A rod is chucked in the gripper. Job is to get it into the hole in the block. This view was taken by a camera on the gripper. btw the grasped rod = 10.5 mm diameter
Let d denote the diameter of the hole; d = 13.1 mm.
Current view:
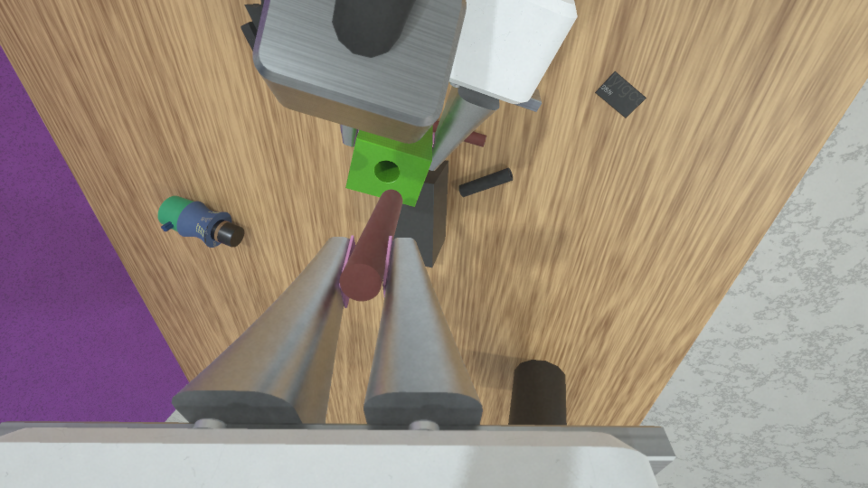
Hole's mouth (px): [386, 172]
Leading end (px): [391, 200]
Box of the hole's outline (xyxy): [374, 160, 399, 182]
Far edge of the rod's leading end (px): [389, 211]
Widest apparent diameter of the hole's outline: 26 px
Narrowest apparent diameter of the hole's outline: 21 px
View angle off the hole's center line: 32 degrees
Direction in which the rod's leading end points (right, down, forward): [-0.02, -0.35, 0.94]
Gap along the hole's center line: 26.5 mm
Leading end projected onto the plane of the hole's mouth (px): [395, 170]
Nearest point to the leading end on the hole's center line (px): [381, 202]
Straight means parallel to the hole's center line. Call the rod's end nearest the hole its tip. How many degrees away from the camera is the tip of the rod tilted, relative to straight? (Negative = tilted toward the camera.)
22°
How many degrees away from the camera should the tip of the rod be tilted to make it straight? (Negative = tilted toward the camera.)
-22°
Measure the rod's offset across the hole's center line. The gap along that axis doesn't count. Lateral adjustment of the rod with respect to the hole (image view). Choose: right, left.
Left
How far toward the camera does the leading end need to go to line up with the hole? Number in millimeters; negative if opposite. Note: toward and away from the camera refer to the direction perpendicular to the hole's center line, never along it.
-2.0
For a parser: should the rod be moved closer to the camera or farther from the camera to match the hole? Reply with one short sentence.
It should be moved farther from the camera.
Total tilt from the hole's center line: 22 degrees
